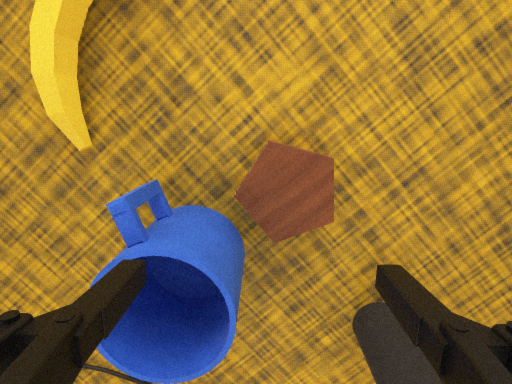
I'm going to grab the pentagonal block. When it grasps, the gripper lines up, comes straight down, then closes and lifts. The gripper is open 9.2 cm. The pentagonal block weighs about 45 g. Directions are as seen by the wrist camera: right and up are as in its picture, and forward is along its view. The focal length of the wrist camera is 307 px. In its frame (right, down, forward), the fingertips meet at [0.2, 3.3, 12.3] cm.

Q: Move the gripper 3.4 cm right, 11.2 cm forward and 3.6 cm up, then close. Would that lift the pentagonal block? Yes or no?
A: No

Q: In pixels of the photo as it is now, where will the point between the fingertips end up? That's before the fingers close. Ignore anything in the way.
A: [302, 187]

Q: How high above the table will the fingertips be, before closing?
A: 0.8 cm

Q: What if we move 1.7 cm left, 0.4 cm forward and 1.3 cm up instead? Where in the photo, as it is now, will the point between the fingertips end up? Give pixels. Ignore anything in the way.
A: [218, 240]

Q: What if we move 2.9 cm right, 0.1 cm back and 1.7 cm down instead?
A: [333, 317]

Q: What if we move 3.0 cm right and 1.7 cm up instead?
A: [334, 230]

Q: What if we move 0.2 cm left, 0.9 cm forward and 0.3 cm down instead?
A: [256, 275]
